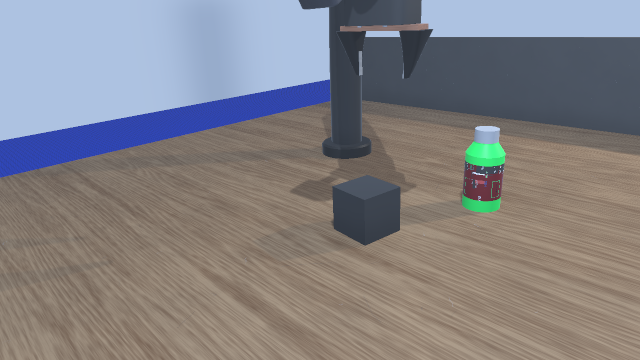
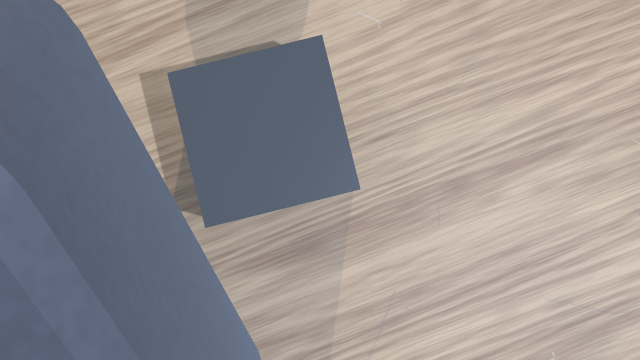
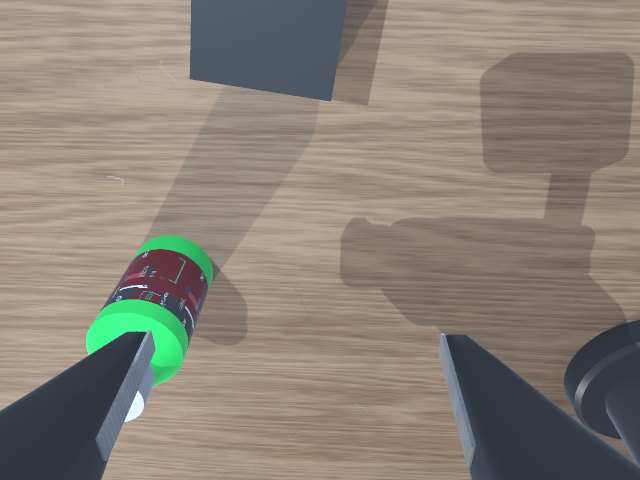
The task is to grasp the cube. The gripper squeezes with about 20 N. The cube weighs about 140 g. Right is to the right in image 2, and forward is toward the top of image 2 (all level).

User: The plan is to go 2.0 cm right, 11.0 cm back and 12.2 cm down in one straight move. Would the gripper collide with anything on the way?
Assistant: No
